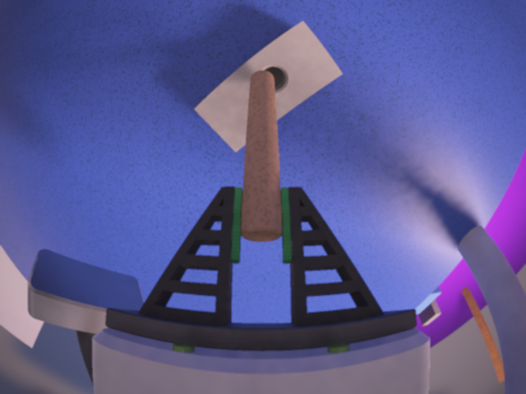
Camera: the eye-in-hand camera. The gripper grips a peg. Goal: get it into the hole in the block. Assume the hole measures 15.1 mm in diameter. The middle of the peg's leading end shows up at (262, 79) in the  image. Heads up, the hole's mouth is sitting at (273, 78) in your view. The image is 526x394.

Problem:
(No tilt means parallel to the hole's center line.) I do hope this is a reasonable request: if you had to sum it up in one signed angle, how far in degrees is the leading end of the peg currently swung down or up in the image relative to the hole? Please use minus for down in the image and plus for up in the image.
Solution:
+27°
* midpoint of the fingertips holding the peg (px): (261, 190)
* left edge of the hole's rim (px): (260, 78)
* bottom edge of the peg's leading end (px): (262, 88)
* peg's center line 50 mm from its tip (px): (261, 144)
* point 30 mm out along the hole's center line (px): (275, 82)
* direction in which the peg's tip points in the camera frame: [0.00, -0.88, 0.48]
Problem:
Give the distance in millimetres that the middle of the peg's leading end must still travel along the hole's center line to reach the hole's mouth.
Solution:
Can't tell exactly when looking along the axis: probably 5 to 20 mm. A look from the side would help.
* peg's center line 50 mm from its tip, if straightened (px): (259, 88)
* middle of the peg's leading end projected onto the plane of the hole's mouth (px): (262, 78)
